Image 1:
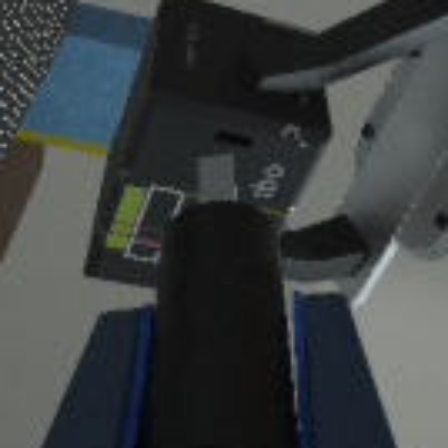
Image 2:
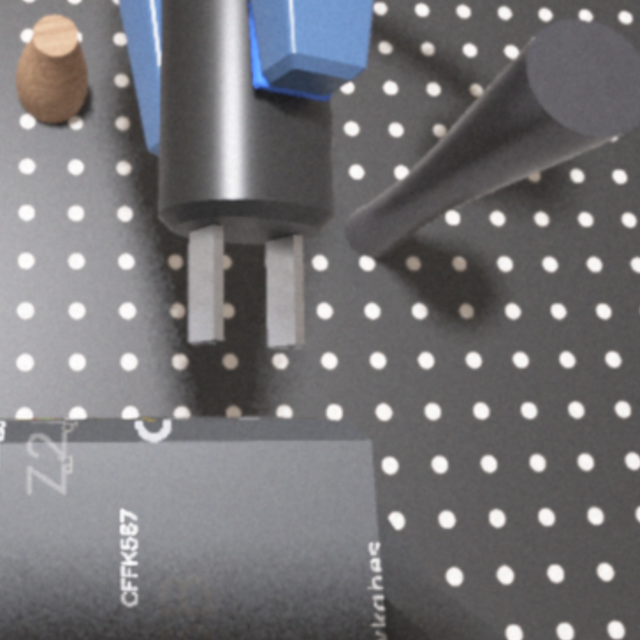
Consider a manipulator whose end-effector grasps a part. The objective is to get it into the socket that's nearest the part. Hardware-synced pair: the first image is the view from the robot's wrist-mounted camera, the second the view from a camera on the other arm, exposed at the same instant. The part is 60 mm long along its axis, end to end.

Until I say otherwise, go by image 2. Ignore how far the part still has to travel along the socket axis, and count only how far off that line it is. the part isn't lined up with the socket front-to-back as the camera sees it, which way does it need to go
forward, toward the camera
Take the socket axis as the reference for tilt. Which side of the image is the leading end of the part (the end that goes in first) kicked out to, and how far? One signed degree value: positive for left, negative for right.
2°
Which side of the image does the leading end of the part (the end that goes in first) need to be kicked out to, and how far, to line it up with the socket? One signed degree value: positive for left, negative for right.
-2°
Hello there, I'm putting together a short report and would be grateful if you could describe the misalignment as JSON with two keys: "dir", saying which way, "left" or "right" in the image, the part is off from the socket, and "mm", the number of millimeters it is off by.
{"dir": "right", "mm": 3}
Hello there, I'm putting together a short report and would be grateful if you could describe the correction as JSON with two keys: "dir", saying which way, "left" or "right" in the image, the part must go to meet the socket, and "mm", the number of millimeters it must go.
{"dir": "left", "mm": 3}
